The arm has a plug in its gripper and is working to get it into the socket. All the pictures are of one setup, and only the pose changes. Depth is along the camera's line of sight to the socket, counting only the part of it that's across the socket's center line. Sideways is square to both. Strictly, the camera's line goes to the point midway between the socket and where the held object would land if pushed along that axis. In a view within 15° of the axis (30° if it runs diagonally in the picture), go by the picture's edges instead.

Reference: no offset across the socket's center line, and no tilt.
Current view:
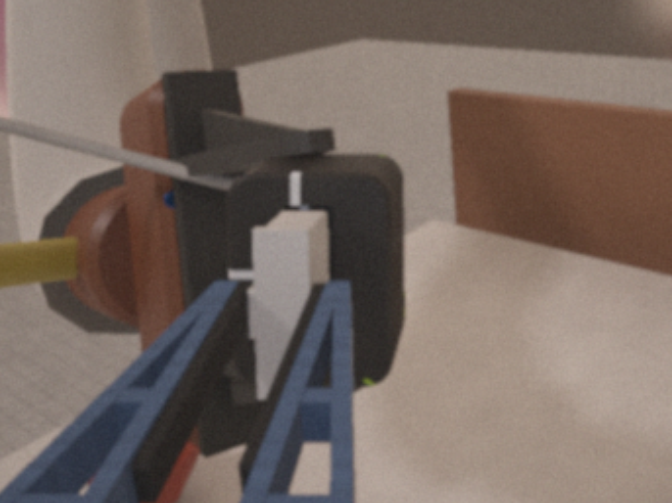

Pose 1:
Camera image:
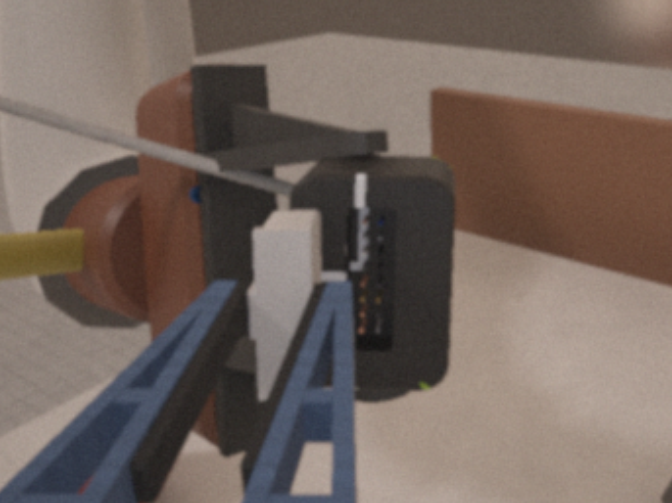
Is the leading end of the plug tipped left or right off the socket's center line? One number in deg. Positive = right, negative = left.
-3

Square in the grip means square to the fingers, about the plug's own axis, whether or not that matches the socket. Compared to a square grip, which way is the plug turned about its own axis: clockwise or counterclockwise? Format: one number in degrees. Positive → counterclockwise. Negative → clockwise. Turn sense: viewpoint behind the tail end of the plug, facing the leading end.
0

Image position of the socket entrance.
(370, 279)
